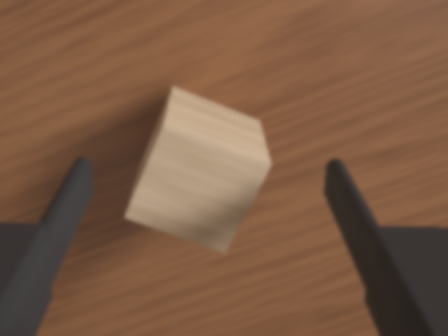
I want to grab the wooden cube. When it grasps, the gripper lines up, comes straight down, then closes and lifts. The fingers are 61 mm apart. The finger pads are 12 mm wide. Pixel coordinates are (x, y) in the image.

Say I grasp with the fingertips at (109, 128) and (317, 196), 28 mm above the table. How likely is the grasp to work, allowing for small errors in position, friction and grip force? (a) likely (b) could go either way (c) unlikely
b
